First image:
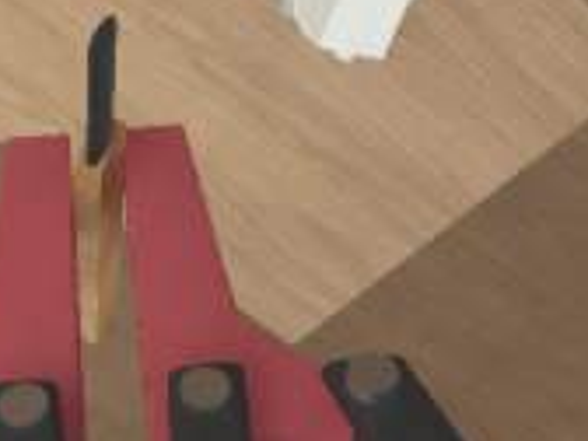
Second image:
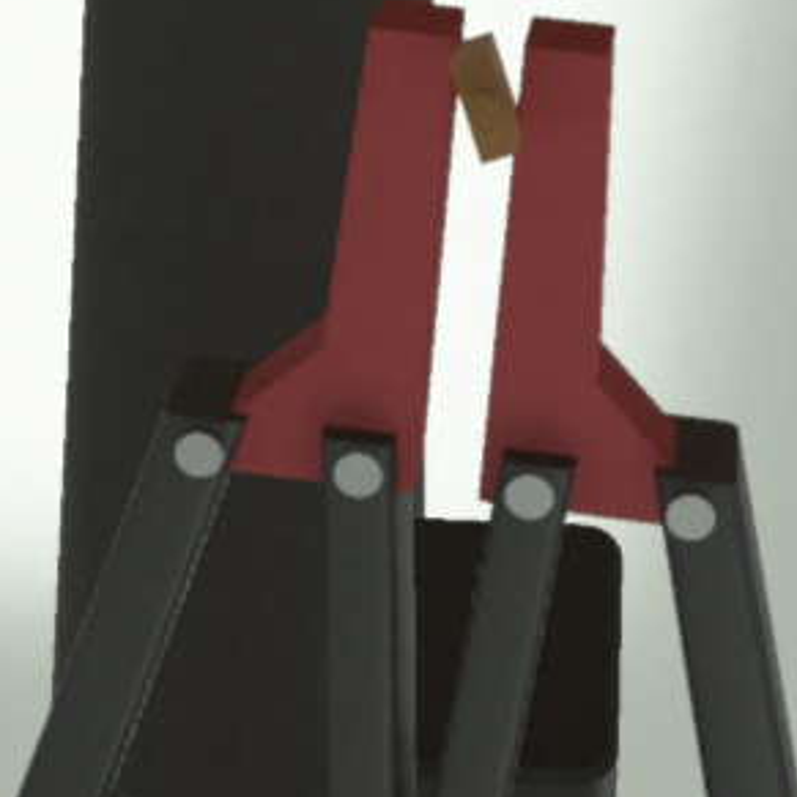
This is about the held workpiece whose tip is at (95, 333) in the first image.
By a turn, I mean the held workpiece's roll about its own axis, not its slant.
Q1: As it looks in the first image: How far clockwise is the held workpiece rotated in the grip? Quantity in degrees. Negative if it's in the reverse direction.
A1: 24
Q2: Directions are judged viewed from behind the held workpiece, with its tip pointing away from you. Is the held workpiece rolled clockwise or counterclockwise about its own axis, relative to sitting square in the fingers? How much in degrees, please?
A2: clockwise, 24°
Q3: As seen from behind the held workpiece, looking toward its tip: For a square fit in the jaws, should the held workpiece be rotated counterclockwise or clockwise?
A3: counterclockwise
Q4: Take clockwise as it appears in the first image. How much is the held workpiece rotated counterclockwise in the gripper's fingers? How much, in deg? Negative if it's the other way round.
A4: -24
